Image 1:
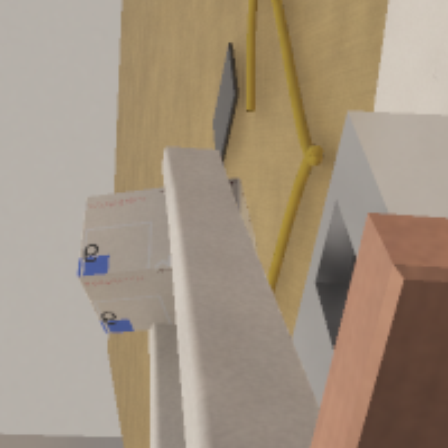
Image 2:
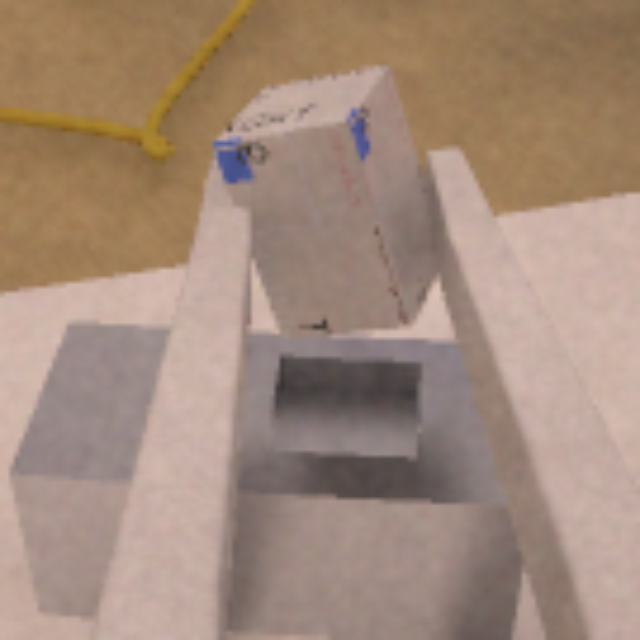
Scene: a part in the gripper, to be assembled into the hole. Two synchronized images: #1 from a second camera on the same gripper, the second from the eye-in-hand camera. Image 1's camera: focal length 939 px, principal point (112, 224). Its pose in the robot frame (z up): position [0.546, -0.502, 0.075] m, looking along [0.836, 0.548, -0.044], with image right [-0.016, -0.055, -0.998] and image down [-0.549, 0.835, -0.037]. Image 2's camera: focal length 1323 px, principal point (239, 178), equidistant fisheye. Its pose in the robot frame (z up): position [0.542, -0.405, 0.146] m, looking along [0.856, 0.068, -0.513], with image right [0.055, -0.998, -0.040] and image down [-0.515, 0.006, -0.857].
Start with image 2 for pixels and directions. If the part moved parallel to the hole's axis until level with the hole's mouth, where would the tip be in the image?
(365, 386)
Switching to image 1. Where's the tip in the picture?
(249, 248)
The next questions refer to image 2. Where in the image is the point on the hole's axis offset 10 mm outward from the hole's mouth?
(346, 347)
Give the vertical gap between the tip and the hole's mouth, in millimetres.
15 mm
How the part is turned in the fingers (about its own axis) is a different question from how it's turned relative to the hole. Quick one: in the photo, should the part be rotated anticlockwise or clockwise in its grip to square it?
It should be rotated anticlockwise in its grip.
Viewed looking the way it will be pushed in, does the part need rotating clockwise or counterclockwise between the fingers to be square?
counterclockwise
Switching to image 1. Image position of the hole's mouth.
(336, 277)
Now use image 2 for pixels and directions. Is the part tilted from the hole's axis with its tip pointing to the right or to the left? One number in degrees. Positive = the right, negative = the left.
17
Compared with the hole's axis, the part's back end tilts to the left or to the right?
left
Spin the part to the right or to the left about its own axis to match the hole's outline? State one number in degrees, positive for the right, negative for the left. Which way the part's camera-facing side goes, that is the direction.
12
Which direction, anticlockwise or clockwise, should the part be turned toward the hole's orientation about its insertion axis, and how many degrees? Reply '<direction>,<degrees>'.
anticlockwise,12
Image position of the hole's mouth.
(345, 404)
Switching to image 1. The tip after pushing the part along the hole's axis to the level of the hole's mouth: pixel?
(334, 252)
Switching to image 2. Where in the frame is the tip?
(366, 298)
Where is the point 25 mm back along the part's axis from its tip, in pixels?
(309, 126)
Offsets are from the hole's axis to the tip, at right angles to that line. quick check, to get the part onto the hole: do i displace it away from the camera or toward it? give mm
toward the camera, 4 mm
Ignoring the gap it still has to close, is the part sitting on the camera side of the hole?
No
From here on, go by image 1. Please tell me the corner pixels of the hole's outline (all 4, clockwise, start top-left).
(336, 198), (361, 272), (335, 358), (314, 282)
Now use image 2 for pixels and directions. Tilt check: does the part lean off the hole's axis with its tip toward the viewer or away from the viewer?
toward
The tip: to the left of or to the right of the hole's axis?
right
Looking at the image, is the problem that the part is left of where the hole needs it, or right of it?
It's right of it.
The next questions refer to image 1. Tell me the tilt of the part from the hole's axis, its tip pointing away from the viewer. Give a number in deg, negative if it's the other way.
-17
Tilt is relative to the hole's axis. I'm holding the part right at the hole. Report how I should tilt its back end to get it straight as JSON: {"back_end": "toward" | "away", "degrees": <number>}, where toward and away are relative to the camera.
{"back_end": "toward", "degrees": 17}
